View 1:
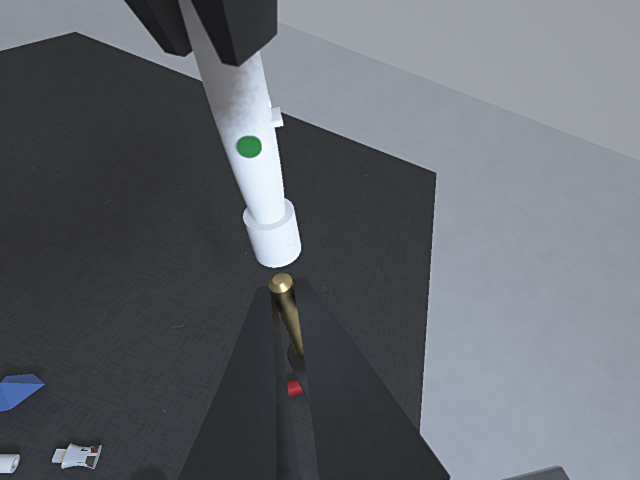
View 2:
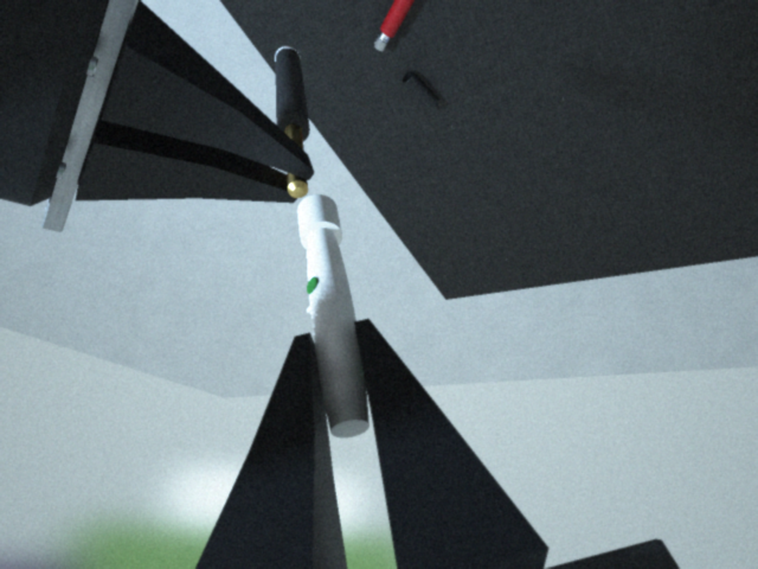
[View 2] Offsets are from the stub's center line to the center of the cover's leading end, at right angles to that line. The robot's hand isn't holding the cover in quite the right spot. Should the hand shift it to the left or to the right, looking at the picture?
It should shift it to the left.

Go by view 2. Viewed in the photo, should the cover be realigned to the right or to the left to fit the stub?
Left

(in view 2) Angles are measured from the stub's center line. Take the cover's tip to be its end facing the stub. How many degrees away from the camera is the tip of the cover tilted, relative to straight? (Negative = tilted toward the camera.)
-3°

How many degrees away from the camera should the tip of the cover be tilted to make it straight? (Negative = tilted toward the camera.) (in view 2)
3°

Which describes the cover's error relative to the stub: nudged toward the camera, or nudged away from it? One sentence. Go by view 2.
It's nudged away from the camera.

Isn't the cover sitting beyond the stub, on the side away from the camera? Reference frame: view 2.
Yes

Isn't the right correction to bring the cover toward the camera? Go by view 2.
Yes
